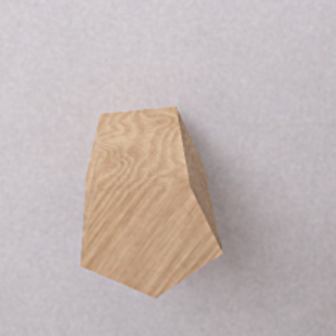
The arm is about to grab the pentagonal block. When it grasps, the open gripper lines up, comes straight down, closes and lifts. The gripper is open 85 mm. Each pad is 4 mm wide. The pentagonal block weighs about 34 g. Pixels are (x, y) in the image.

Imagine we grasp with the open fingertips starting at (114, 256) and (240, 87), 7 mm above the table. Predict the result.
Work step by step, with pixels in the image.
Way in: clear.
The fingers overlap it by 37 mm from their tips.
Width at the pads: 34 mm
Once gripped, the pads press on it about 20° from head-on.
Weight: about 34 g
Center of mass: (145, 193), 12 mm horizontally from the middle of where it's gripped
The pads can hold that.
Answer: It's held firmly, and lifts cleanly.
